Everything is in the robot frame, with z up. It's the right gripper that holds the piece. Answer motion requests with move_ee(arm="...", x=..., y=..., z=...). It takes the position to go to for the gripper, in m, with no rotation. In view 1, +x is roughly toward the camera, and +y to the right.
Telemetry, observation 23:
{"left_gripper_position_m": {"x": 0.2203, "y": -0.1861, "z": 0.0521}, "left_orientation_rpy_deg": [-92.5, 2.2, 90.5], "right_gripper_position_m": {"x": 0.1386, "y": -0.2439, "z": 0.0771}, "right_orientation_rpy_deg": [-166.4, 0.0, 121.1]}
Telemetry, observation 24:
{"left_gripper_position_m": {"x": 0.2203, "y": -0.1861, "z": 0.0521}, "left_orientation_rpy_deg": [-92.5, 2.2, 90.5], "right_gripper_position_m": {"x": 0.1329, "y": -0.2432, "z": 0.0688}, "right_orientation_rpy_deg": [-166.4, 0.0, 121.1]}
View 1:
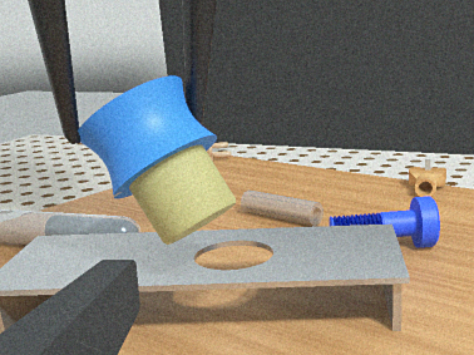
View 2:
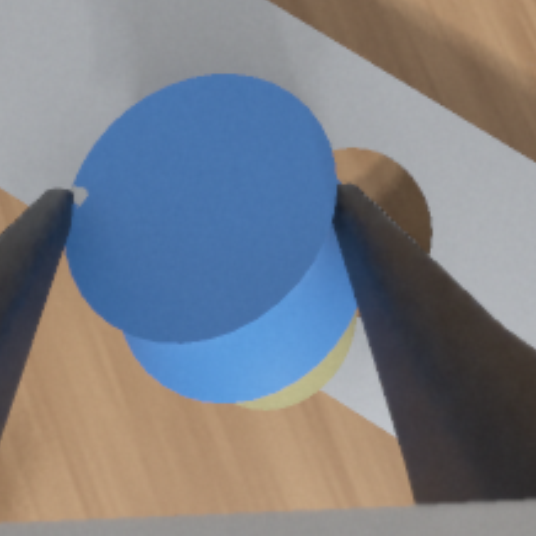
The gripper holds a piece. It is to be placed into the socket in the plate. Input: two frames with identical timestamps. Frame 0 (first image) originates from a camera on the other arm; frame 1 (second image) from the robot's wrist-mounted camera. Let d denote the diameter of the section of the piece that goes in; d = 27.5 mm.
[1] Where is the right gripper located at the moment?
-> {"x": 0.1329, "y": -0.2432, "z": 0.0688}

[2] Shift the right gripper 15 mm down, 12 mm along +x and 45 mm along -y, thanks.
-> move_ee(arm="right", x=0.1449, y=-0.2882, z=0.0538)

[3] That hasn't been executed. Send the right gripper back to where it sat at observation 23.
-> move_ee(arm="right", x=0.1386, y=-0.2439, z=0.0771)
